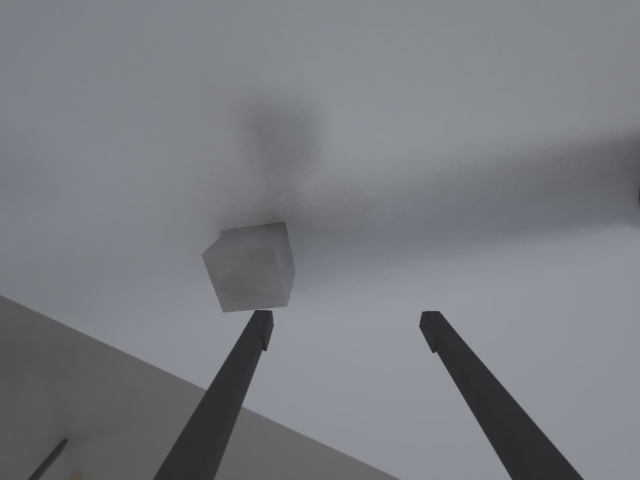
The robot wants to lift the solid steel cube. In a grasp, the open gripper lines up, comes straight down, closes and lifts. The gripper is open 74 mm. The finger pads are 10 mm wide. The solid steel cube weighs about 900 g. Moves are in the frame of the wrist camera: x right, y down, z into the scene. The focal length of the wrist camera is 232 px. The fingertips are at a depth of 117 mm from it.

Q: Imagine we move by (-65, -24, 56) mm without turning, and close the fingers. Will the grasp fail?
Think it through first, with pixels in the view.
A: Open fingertips: (201, 260) and (299, 261)
Their height above the table: 31 mm
Way in: clear.
The fingers overlap it by 17 mm from their tips.
Width at the pads: 50 mm
Once gripped, the pads press on it about 5° from head-on.
Weight: about 900 g
Center of mass: (256, 264), 7 mm horizontally from the middle of where it's gripped
The pads can hold that.
Answer: No.
